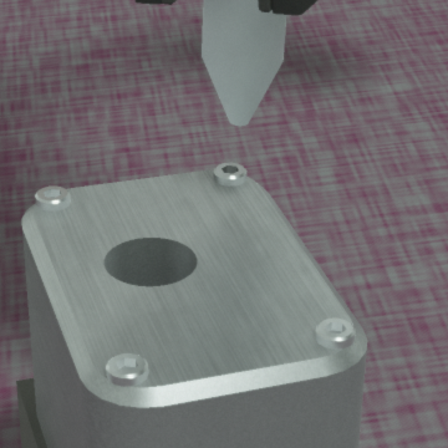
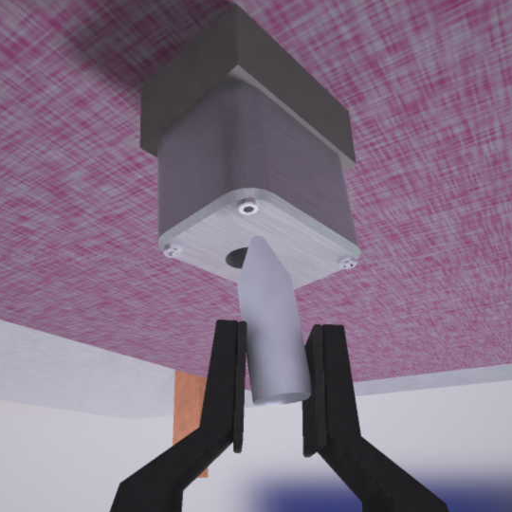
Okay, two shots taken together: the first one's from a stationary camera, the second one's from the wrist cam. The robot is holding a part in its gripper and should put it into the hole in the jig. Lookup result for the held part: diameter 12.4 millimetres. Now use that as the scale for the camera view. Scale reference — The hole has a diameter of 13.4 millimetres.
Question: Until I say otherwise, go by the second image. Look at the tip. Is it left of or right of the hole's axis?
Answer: right
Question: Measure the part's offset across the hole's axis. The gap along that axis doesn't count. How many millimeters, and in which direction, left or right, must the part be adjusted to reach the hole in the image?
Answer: 3 mm, left
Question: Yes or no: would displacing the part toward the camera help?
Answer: No
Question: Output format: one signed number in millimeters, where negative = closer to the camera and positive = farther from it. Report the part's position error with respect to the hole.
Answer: -28
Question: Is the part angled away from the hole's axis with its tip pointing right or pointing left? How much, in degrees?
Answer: left, 3 deg
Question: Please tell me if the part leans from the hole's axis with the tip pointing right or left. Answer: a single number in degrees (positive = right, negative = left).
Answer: -3
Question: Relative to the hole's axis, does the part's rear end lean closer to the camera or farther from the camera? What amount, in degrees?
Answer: farther, 2 deg
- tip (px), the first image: [239, 121]
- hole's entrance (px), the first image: [150, 261]
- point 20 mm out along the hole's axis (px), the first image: [148, 136]
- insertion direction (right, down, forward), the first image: [-0.03, 0.84, 0.55]
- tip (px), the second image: [257, 239]
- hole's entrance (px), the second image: [247, 258]
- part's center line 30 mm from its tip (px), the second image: [277, 363]
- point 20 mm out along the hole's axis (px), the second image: [253, 321]
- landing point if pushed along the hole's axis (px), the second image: [253, 203]
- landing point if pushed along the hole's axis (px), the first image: [237, 179]
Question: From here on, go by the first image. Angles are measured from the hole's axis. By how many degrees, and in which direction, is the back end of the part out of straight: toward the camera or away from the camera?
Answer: 3°, toward the camera
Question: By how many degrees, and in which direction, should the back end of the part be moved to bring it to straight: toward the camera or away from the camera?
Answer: 3°, away from the camera
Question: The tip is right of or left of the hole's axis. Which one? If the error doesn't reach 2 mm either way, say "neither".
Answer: right
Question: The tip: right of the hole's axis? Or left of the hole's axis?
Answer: right
